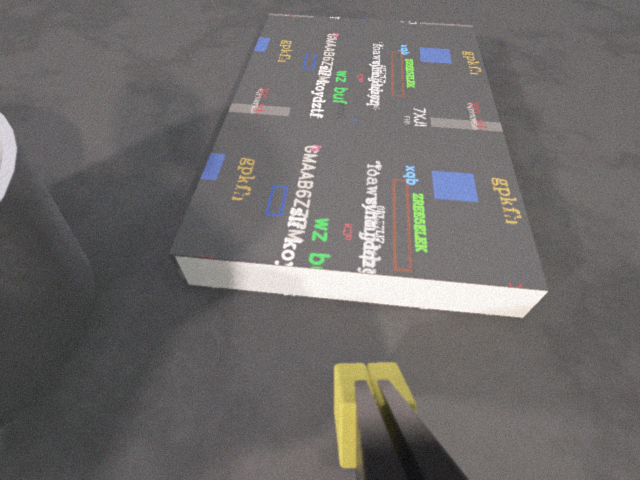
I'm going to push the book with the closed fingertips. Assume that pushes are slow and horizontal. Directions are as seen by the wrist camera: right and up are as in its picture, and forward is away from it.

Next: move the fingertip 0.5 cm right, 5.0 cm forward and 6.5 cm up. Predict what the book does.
It slides along with almost no turn.
